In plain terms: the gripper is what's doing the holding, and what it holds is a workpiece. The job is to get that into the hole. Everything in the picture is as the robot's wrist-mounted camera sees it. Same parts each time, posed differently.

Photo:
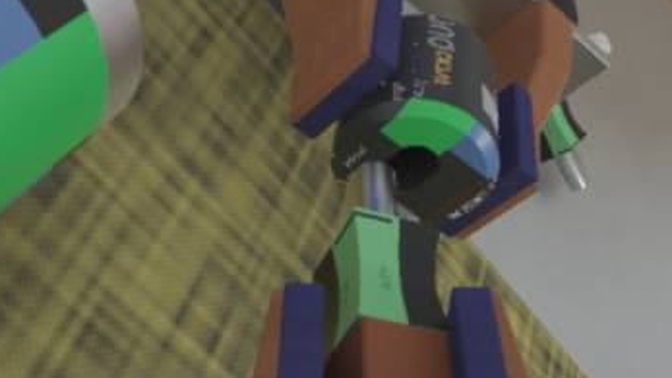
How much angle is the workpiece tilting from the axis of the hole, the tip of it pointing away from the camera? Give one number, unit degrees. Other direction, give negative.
-4
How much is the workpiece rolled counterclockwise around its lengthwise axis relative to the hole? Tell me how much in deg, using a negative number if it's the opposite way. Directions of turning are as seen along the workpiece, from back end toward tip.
19
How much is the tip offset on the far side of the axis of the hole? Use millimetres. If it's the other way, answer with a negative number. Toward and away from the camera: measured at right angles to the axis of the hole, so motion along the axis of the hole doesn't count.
-5.3
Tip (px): (369, 181)

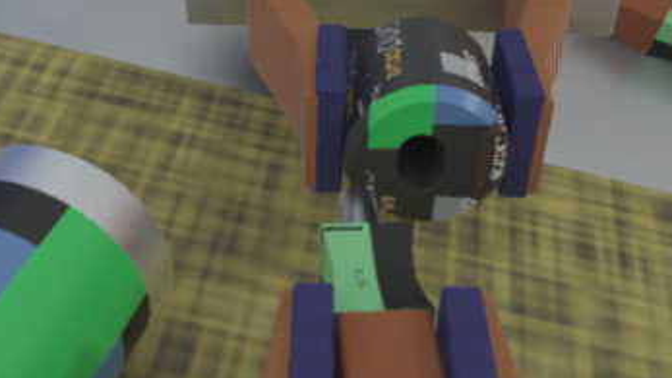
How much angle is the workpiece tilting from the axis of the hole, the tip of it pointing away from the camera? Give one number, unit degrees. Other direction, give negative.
-1
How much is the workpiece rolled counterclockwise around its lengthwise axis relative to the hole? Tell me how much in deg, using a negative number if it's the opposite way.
0
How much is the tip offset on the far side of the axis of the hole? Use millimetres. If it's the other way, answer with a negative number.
0.8
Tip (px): (354, 209)

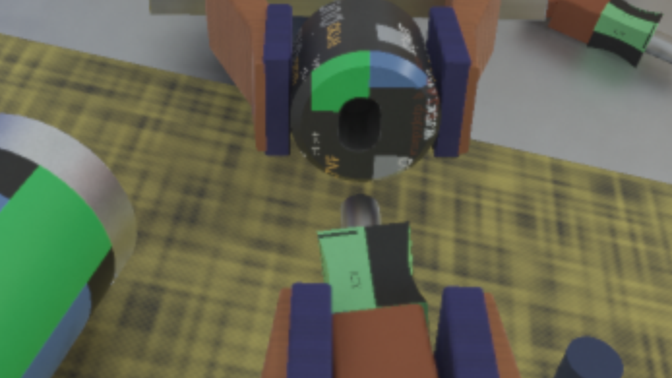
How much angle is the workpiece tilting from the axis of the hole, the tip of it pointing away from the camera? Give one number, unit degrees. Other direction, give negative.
1
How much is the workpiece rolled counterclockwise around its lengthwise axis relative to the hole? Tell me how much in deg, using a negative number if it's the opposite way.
7
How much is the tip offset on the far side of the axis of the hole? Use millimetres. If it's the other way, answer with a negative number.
1.2
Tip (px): (360, 218)

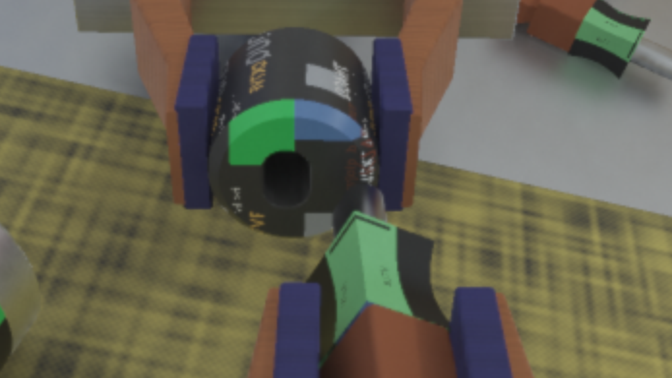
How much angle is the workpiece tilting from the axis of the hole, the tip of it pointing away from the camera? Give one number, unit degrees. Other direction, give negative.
-1
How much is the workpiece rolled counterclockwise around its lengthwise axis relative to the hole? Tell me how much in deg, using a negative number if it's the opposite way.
-26
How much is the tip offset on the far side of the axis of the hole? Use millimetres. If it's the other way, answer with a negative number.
1.8
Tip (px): (356, 206)

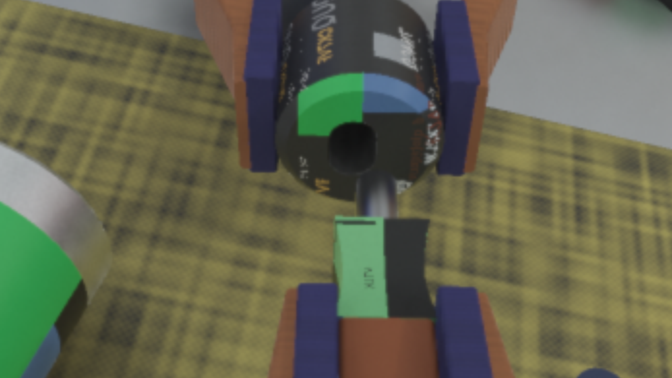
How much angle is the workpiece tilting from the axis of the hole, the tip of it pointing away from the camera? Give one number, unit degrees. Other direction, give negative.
0
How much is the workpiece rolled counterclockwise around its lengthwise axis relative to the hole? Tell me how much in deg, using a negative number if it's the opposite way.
-1
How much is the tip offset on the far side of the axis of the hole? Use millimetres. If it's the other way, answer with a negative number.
0.3
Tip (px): (375, 191)
